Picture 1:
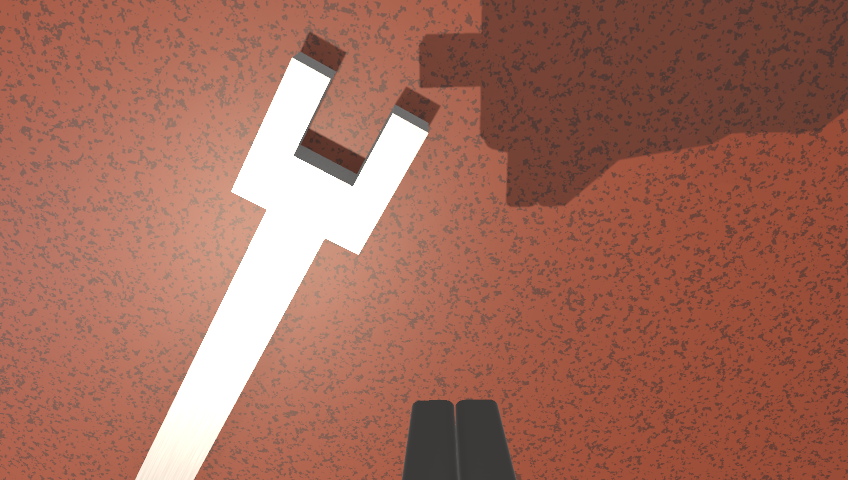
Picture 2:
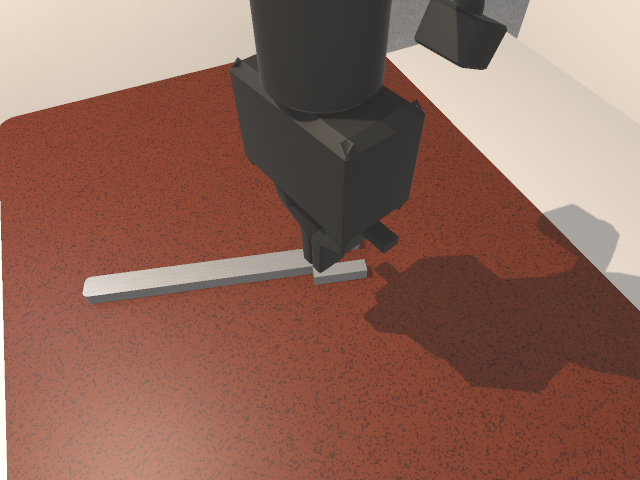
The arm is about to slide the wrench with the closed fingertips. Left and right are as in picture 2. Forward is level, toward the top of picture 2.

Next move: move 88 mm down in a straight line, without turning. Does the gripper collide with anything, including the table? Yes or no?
Yes
